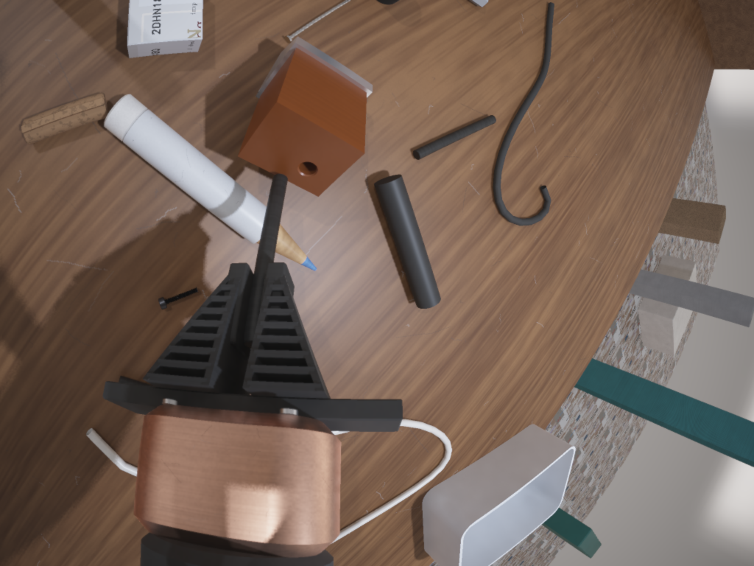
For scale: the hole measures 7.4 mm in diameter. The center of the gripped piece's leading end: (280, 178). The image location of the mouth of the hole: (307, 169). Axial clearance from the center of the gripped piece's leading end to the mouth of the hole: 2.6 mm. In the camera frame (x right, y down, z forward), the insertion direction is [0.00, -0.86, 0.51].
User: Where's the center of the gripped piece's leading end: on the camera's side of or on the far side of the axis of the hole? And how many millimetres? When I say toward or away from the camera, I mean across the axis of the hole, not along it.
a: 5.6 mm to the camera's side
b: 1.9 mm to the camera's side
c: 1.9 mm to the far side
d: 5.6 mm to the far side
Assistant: d
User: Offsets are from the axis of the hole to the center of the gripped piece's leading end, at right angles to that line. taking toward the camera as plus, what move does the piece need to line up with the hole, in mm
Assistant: +5.6 mm
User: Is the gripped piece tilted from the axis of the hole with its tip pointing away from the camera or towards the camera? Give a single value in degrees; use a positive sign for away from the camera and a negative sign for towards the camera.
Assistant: -1
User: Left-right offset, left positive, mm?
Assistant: 10.3 mm
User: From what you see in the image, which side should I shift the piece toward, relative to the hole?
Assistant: The right
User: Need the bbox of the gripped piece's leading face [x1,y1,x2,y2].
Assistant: [272, 173, 287, 183]
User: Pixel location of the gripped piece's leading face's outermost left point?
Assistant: (272, 177)
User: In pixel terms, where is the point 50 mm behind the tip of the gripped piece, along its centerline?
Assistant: (261, 284)
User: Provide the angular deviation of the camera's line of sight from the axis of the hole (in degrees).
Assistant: 44 degrees
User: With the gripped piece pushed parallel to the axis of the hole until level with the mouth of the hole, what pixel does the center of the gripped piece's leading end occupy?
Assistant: (281, 174)
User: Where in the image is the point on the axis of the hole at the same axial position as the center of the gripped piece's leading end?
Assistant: (306, 173)
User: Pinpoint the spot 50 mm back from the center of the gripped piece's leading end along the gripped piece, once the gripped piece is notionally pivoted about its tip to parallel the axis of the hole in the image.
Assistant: (259, 282)
